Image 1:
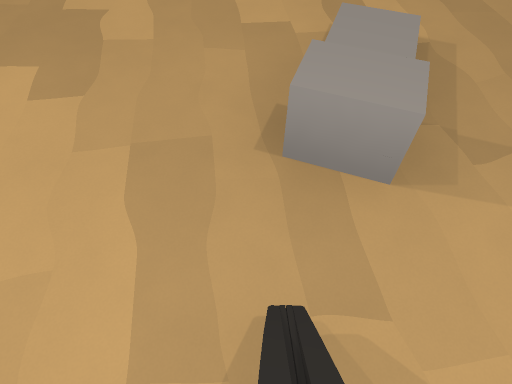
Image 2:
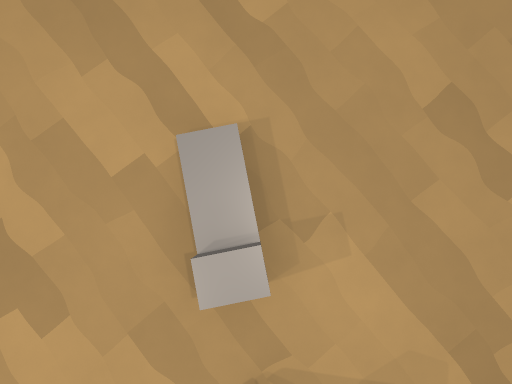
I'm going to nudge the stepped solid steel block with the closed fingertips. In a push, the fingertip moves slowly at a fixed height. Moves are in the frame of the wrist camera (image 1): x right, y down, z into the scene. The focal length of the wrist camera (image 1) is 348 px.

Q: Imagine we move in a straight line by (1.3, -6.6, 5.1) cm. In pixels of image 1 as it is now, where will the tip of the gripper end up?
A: (305, 118)

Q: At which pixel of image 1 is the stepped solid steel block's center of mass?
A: (360, 81)

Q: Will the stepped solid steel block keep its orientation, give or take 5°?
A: No
